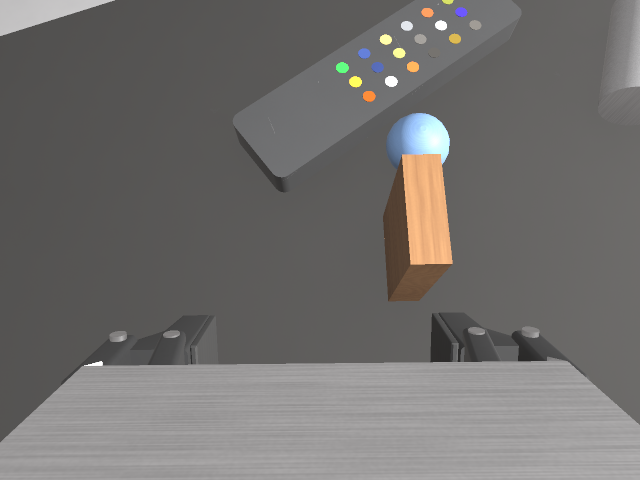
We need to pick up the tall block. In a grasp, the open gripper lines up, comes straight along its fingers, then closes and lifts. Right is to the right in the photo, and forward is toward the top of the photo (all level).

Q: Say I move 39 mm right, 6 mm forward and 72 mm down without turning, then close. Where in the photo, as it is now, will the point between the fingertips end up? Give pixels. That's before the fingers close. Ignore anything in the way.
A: (406, 348)

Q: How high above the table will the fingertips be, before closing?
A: 12 mm

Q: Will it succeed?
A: No.
